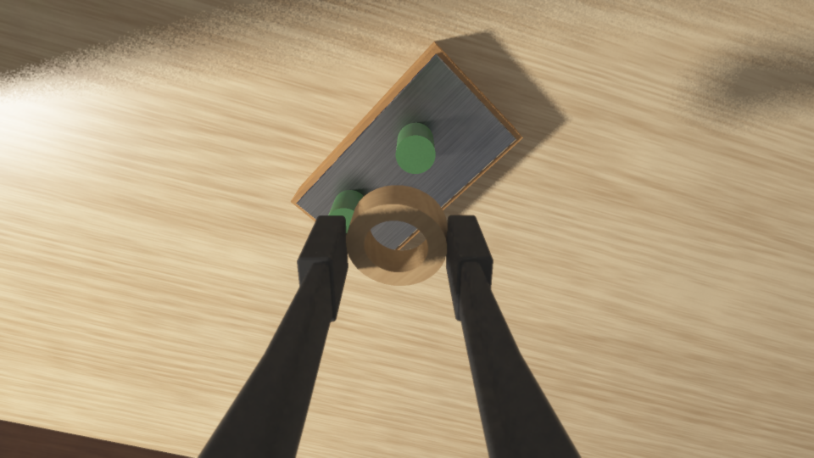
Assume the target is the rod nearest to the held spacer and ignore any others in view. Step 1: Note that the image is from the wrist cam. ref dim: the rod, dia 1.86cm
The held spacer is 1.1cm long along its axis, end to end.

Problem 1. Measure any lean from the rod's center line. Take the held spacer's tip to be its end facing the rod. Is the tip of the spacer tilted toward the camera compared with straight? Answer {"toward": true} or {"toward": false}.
{"toward": true}
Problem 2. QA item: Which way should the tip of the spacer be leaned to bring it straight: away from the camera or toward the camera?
The tip should be leaned 8.6° away from the camera.
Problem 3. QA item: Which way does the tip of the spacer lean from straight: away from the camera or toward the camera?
The tip leans 8.6° toward the camera.
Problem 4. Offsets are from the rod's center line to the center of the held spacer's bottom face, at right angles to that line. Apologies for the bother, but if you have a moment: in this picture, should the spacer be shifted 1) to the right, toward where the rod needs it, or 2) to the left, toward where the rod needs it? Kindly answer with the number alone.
1
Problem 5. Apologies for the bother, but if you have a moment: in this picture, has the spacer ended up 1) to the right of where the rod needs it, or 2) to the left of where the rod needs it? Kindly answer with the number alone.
2
